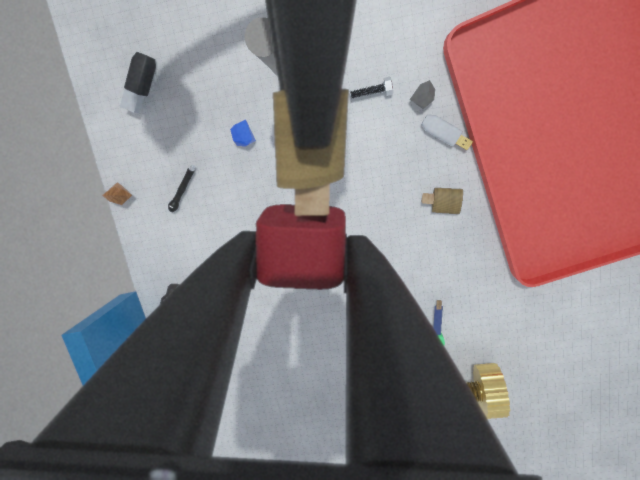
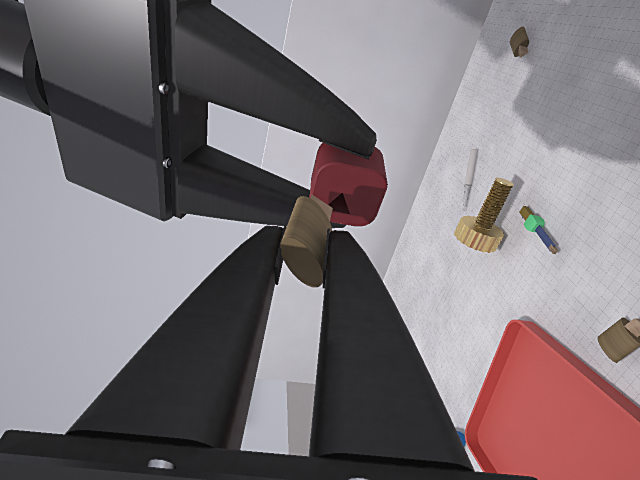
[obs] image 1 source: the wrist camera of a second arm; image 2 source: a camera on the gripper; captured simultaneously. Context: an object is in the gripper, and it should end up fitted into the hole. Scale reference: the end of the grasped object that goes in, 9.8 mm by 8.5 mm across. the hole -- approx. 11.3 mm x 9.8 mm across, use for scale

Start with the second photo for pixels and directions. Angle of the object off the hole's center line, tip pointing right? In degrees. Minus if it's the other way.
7.0
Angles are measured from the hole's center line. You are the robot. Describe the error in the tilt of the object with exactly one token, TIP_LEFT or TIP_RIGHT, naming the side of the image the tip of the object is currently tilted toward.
TIP_RIGHT
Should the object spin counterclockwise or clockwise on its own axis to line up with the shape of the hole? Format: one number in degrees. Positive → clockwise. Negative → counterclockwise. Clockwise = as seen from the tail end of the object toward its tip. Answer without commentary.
38.0
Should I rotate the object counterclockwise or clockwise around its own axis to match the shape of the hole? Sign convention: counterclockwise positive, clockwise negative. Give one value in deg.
-38.0
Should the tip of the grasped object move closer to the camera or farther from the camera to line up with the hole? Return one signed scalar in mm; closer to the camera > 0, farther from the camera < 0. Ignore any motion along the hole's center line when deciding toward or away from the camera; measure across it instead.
-2.8
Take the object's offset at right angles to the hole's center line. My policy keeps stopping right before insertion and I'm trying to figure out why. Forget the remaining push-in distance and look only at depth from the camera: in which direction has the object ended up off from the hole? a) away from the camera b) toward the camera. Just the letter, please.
b
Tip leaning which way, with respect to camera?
Away from the camera.
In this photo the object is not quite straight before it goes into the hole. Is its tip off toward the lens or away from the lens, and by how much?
Away from the lens, 1.6°
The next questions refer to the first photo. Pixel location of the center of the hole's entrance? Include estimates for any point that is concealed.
[316, 217]
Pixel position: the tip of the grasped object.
[311, 211]
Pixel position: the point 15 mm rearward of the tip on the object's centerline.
[311, 161]
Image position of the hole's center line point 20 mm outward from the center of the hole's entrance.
[317, 153]
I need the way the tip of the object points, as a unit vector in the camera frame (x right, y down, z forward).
[-0.02, 0.89, 0.46]
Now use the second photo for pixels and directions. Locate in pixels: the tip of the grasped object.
[318, 205]
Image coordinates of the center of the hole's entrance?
[338, 205]
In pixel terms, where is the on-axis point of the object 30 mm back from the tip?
[304, 256]
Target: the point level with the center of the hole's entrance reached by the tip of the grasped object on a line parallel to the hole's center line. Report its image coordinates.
[318, 199]
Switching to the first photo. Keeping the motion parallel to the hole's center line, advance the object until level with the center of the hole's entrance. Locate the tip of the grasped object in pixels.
[310, 225]
